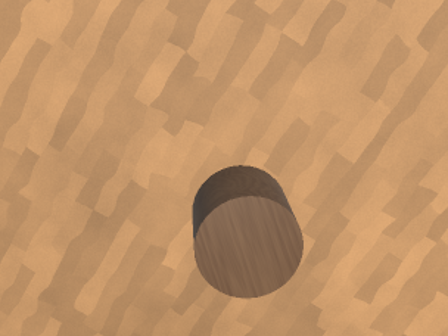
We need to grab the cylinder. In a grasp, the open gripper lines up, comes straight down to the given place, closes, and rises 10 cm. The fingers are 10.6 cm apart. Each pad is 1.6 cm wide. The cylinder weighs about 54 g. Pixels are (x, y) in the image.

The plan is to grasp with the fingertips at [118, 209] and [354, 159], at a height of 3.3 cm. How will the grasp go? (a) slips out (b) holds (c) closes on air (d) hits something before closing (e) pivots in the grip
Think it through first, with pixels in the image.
Way in: clear.
The fingers overlap it by 1.9 cm from their tips.
They meet a corner or a slope.
That's too steep for friction to hold.
Answer: a
